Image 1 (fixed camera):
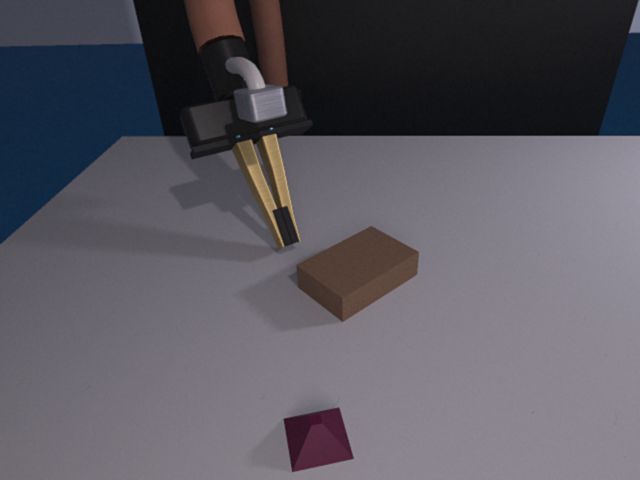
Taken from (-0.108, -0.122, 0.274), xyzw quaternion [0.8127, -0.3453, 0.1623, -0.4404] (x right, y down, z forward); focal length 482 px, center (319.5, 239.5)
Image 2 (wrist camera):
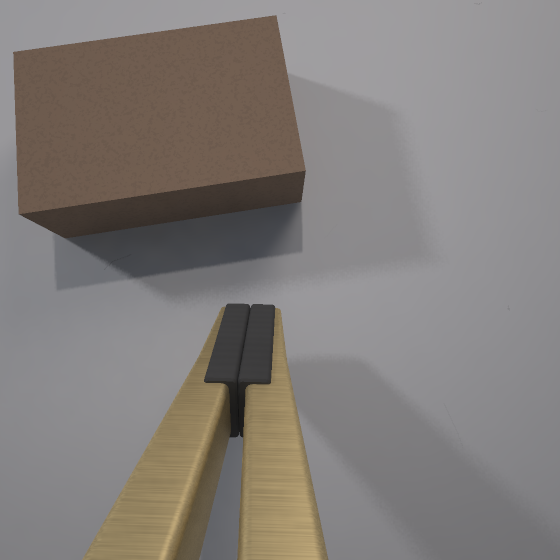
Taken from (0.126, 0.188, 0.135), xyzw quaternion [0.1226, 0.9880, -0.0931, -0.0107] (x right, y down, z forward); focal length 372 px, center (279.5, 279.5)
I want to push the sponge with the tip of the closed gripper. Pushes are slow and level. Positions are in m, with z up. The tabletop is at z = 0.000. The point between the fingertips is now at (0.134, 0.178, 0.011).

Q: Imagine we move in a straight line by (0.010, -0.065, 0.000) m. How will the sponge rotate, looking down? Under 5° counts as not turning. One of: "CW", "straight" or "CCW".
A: straight
